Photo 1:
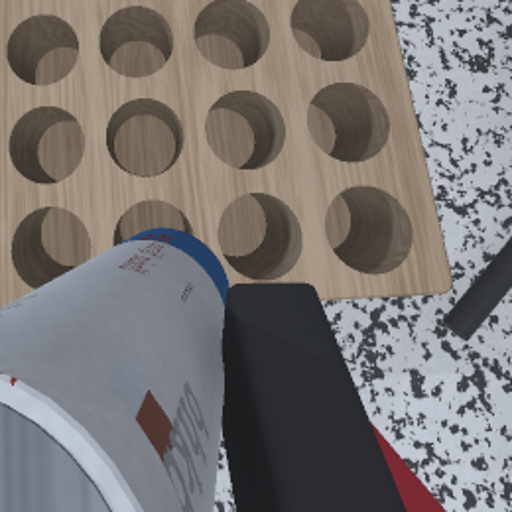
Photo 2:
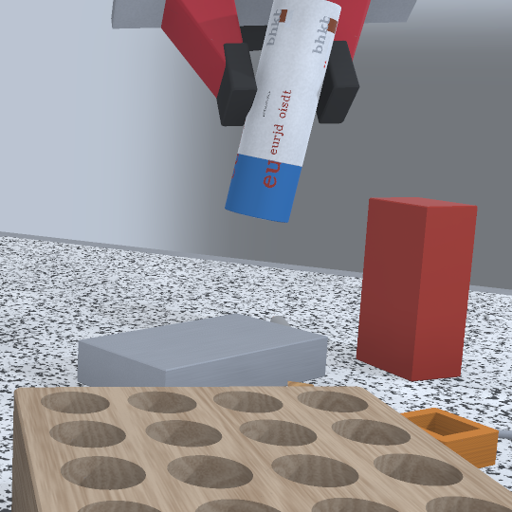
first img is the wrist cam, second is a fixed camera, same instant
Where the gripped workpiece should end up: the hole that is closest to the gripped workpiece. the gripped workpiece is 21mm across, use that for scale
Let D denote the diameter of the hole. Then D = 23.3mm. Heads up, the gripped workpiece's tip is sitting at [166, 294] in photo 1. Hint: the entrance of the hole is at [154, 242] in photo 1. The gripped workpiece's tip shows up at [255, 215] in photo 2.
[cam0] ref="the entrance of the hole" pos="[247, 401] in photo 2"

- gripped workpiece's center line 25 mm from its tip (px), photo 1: [138, 337]
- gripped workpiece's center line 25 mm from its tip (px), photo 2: [274, 141]
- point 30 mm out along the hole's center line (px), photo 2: [253, 315]
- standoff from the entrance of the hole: 63.5 mm
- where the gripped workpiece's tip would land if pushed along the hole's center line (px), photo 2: [244, 400]
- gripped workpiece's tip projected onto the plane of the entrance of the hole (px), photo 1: [157, 245]
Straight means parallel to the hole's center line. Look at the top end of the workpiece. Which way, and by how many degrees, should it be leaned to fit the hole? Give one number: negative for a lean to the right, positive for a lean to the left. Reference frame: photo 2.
+10°
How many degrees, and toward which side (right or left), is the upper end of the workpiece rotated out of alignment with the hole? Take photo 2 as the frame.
10° to the right
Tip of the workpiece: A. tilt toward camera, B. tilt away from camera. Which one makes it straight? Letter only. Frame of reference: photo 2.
B
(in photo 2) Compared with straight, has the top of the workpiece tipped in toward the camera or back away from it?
It has tipped 3 degrees back away from the camera.
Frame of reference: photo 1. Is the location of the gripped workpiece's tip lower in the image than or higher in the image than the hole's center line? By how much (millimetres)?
0.7 mm lower
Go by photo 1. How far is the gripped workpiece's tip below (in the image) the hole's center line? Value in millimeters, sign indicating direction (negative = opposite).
+0.7
